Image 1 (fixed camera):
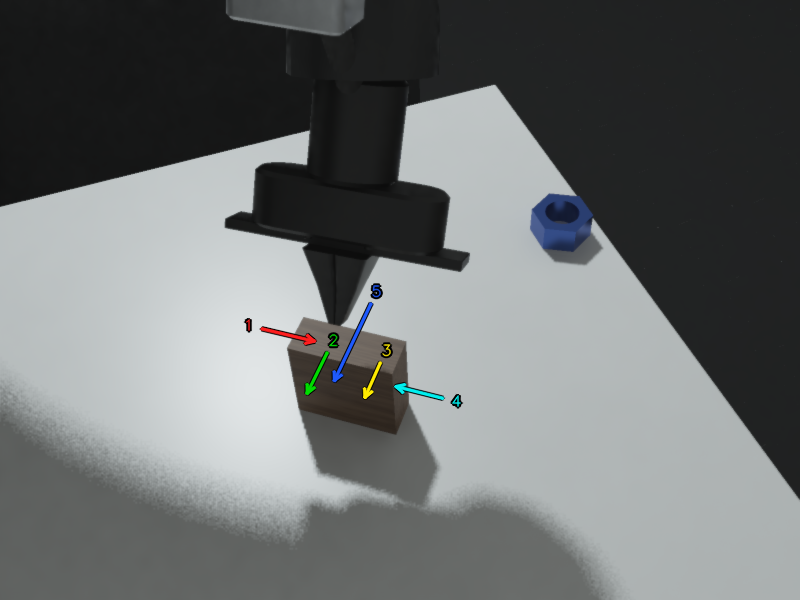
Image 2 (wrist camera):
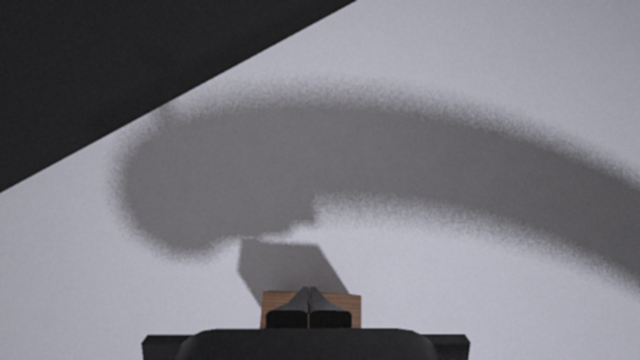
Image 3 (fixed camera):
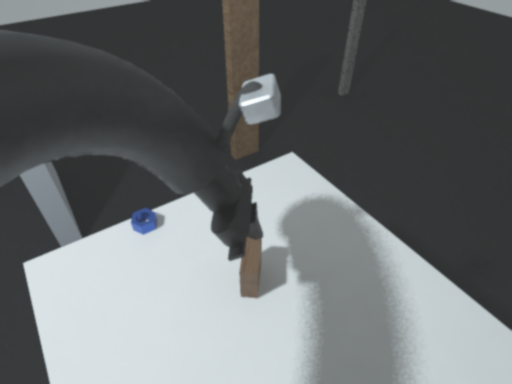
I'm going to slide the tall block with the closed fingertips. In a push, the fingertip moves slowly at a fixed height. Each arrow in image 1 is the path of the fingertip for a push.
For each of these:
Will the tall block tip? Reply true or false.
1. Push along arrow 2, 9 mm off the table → false
